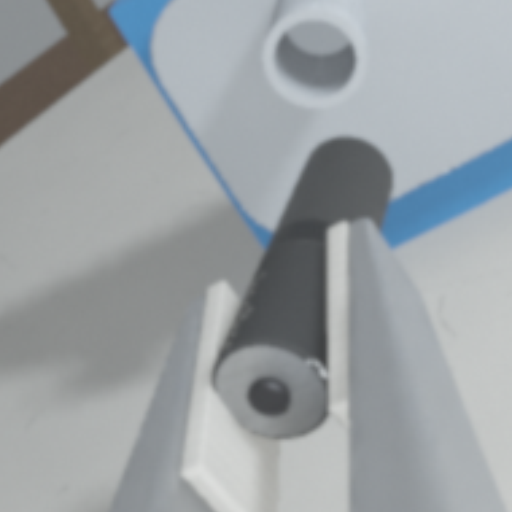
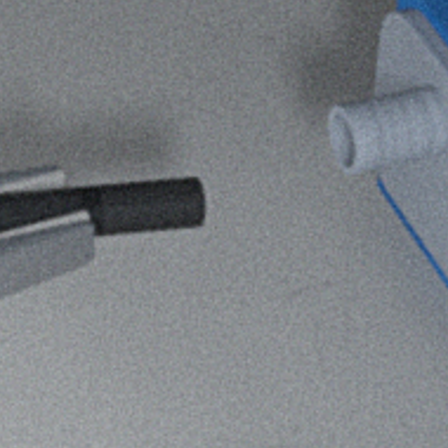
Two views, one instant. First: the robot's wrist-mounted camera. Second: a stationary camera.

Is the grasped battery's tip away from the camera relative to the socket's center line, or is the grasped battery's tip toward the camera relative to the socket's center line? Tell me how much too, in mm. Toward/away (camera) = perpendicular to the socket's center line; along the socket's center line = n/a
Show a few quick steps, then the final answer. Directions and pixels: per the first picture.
The first picture: tip at (349, 176), socket at (315, 59)
The second picture: tip at (199, 201), socket at (343, 140)
Let g be the gap along the axis, d the offset away from the first picture's camera, and s the offset to the right in the first picture
s ≈ 5.6 mm
In the first picture it looks 12.8 mm out along the axis: 0.34 g + 0.94 d - 0.04 s = 12.8
In the second picture it looks 31.3 mm out along the axis: 0.93 g + 0.35 d - 0.08 s = 31.3
Solving: g = 33.5 mm, d = 1.7 mm
Answer: Away, 1.7 mm
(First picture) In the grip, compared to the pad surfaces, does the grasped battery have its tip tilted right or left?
Right
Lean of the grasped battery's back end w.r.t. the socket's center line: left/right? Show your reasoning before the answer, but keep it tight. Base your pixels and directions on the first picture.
Tip at (349, 176)
30 mm back along its center line: (300, 309)
If it were straight, that would be at (344, 309)
The difference has a component of 44.0 px left
At about 10.75 px/mm, that's 44.0 / 10.75 = 4.1 mm
Its back end leans asin(4.1 / 30) = 8° that way, so its tip points right
Answer: Left
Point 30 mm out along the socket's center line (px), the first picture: (303, 144)
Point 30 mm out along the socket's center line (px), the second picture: (209, 170)
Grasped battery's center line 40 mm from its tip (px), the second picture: (8, 218)
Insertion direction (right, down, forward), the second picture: [0.93, -0.22, 0.31]
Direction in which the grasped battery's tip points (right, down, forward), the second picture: [0.96, -0.09, 0.26]
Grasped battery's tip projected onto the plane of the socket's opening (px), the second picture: (348, 168)
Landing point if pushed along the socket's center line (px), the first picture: (353, 76)
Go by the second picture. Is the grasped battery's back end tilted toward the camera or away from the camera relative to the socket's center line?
Away
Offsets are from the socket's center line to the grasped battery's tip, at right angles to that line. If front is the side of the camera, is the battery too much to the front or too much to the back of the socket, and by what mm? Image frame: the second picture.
Too much to the back, 0.7 mm.
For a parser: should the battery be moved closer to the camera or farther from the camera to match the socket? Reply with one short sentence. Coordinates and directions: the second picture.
It should be moved closer to the camera.
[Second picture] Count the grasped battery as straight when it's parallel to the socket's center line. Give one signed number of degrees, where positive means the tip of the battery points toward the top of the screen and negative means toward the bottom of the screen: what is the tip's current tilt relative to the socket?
-7
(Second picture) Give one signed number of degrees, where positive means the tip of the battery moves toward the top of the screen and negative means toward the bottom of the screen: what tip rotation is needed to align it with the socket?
7
